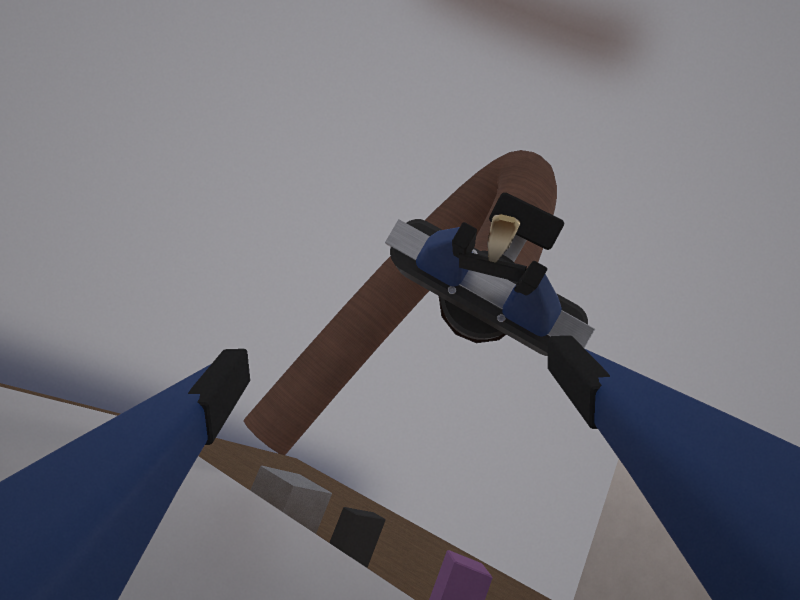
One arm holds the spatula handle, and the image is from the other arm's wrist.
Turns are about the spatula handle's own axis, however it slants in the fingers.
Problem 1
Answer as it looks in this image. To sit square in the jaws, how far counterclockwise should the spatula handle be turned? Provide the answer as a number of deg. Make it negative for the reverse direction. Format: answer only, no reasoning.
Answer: -16
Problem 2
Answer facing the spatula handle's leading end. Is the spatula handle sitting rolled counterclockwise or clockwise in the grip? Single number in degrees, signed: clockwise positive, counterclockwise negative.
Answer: -16
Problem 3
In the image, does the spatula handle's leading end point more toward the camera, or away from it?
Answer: toward
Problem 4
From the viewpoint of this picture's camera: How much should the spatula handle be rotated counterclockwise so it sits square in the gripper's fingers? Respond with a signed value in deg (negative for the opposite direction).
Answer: -16
